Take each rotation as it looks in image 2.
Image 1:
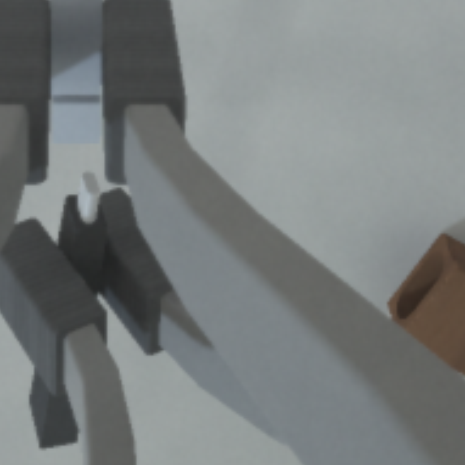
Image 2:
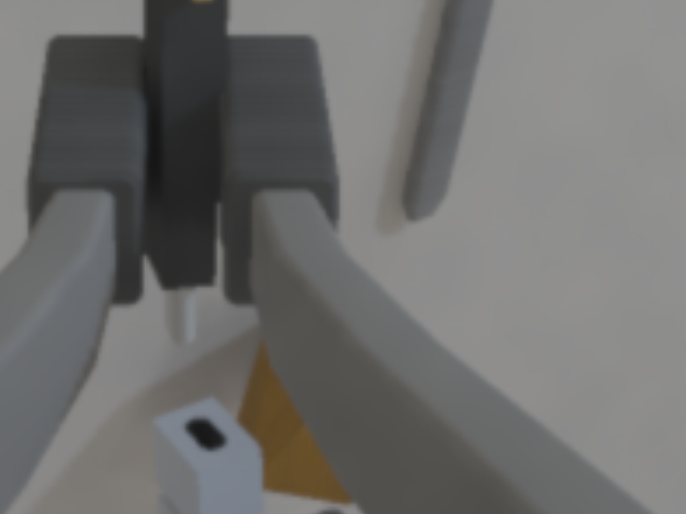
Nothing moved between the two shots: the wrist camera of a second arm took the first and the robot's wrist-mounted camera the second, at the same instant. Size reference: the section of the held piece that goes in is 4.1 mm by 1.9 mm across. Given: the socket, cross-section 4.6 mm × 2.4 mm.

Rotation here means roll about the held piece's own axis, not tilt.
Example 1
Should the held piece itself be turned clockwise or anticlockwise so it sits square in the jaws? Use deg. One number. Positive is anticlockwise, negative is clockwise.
-13.7
